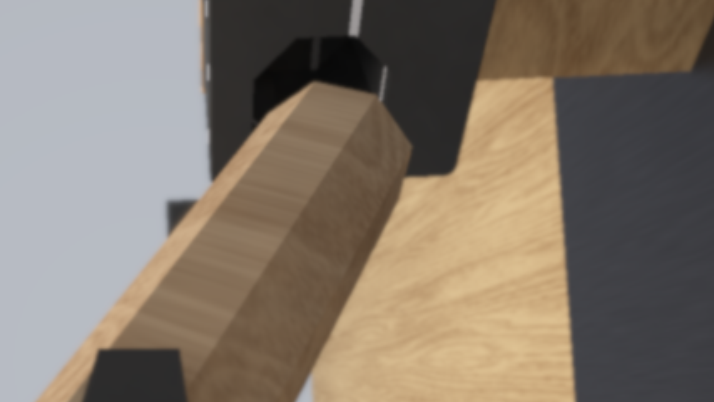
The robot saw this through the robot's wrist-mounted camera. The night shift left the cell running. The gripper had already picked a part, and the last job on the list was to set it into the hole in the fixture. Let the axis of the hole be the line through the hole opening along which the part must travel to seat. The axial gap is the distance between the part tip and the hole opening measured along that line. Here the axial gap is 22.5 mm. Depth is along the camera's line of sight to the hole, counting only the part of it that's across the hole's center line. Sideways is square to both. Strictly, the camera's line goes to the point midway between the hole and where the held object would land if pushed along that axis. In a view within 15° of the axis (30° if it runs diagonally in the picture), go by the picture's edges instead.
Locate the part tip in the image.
(333, 156)
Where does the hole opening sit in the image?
(319, 102)
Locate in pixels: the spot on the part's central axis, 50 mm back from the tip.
(240, 300)
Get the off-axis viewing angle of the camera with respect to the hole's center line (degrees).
29 degrees
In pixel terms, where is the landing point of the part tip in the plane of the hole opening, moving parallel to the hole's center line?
(319, 103)
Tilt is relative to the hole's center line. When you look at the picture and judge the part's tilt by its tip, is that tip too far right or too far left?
The tip is too far right.
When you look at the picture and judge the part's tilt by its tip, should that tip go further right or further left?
The tip should go further left.
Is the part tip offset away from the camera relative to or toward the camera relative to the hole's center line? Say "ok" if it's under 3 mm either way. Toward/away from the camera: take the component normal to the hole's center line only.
ok
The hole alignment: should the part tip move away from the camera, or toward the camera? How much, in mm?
Toward, 0.1 mm
